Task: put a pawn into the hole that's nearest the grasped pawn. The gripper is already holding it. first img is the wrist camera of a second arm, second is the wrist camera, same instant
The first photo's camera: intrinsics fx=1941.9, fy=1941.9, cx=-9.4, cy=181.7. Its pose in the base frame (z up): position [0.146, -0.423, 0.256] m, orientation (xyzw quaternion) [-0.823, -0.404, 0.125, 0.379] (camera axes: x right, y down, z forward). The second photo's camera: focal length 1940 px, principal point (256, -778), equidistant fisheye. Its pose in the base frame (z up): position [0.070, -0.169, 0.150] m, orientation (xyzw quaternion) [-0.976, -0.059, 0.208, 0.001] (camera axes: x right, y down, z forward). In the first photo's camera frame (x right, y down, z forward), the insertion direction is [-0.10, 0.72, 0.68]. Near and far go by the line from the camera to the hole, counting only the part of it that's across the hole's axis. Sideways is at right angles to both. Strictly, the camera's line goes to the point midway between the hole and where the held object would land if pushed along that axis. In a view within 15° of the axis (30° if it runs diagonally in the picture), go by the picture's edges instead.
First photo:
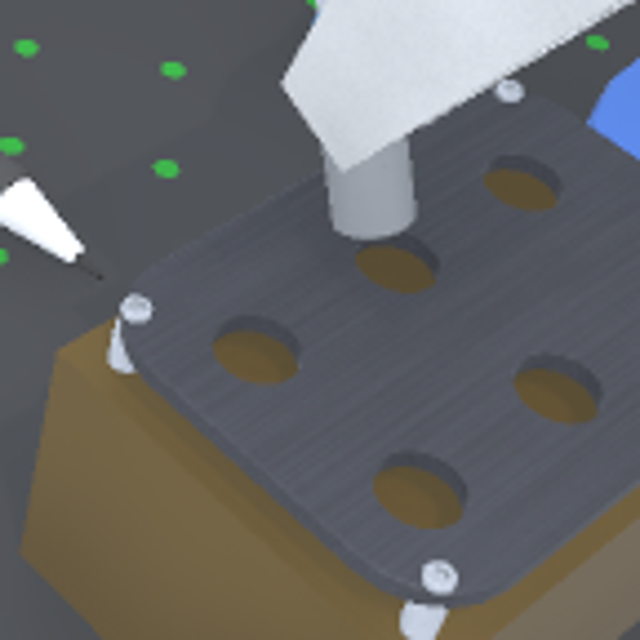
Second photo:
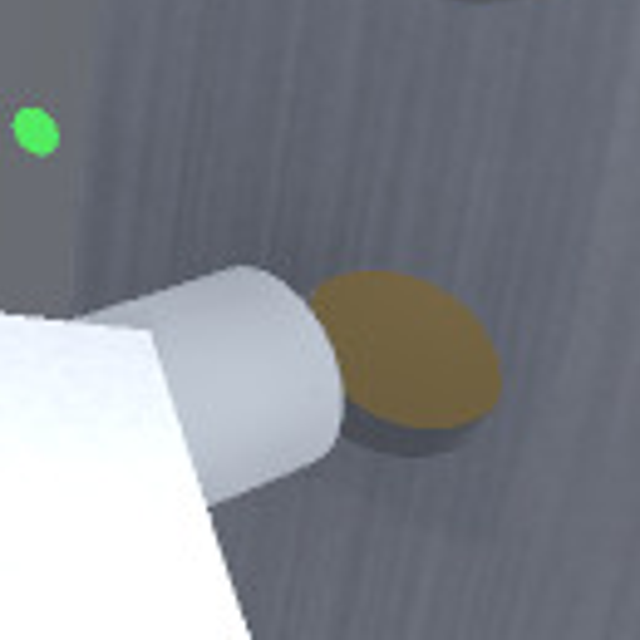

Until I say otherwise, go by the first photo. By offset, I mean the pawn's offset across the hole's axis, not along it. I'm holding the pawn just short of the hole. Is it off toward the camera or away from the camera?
It's off away from the camera.
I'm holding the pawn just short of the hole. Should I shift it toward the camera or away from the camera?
I should shift it toward the camera.
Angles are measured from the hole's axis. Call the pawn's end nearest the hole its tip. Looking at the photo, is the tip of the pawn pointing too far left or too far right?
It's pointing too far right.
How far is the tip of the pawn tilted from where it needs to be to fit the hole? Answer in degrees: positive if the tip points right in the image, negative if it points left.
+22°
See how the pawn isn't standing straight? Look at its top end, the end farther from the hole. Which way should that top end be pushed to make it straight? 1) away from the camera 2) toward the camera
2
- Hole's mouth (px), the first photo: (397, 261)
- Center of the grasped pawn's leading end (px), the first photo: (374, 221)
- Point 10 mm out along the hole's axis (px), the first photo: (414, 212)
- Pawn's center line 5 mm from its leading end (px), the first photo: (370, 191)
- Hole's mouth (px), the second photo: (391, 366)
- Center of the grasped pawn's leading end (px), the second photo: (273, 364)
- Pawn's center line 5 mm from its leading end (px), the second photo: (202, 391)
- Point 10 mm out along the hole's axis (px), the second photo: (324, 456)
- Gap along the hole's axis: 4 mm
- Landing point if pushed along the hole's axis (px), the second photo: (298, 335)
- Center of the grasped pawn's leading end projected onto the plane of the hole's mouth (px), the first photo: (369, 238)
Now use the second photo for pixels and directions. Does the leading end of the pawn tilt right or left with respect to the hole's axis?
Right
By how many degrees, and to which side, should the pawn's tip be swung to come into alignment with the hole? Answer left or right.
23 degrees, left
